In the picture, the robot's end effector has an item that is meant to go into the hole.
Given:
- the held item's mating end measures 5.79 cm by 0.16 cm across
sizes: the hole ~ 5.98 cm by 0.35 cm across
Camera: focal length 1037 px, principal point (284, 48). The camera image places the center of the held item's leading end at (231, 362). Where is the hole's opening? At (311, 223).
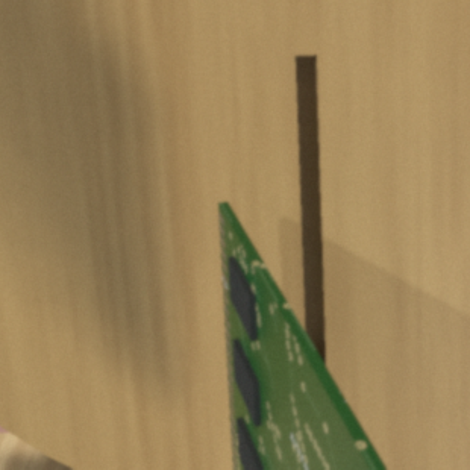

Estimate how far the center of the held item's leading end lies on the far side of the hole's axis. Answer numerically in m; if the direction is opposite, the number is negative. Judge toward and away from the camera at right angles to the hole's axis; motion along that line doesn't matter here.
0.020
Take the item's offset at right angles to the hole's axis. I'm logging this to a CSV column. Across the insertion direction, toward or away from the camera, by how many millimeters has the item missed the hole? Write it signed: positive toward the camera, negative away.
-20
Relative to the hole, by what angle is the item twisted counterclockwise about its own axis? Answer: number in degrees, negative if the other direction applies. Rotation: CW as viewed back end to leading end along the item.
-0.4
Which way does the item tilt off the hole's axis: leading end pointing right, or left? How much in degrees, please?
15.7° left
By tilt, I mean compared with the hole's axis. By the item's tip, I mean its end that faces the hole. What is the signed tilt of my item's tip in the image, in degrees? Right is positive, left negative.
-15.7°
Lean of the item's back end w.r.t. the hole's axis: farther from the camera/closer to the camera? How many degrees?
1.3° closer
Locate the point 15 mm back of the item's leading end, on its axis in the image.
(254, 415)
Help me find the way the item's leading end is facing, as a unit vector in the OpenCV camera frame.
[-0.29, -0.26, 0.92]
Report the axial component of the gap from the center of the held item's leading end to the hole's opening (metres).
0.010
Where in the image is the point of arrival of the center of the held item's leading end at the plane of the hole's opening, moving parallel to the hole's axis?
(233, 328)
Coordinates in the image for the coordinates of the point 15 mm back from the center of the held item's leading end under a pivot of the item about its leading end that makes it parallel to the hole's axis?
(228, 420)
